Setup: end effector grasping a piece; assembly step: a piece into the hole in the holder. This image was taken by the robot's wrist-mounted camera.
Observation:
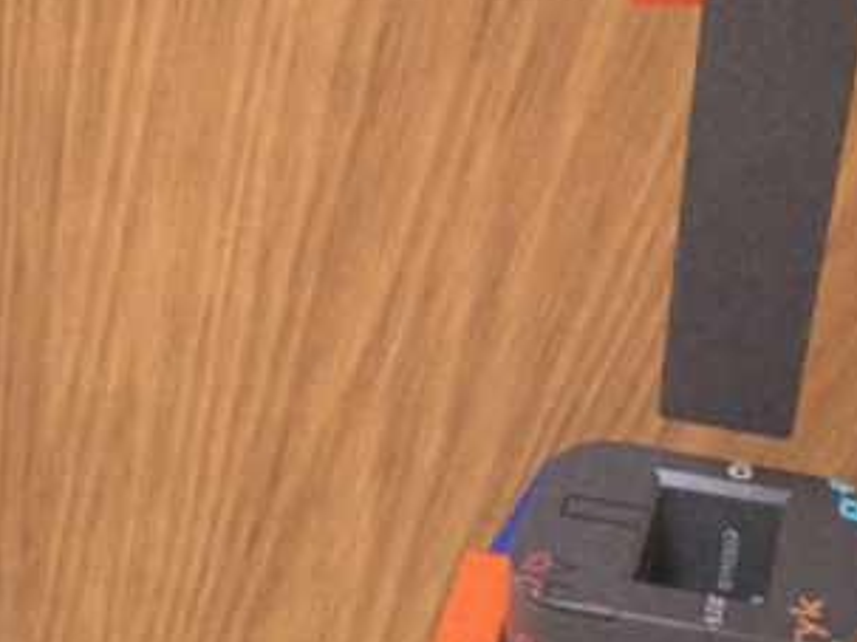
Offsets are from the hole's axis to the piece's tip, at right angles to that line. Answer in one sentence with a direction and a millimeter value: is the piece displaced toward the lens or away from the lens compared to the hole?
It is displaced 3 mm away from the lens.

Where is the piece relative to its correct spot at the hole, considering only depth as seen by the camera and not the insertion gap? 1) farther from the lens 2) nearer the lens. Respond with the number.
1

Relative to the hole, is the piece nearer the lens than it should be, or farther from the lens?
Farther
